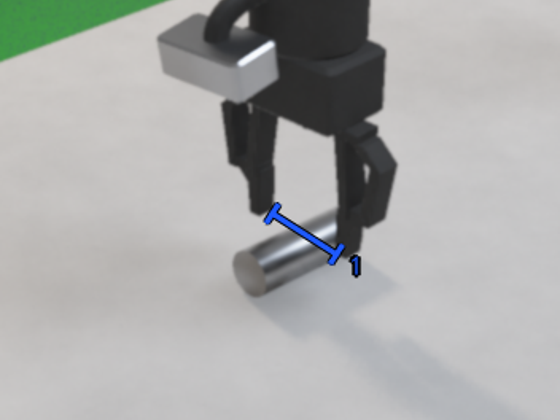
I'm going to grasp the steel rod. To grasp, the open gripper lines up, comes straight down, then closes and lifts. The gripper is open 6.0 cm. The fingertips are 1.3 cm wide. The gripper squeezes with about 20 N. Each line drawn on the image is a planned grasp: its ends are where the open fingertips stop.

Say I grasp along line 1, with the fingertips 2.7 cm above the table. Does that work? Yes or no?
No
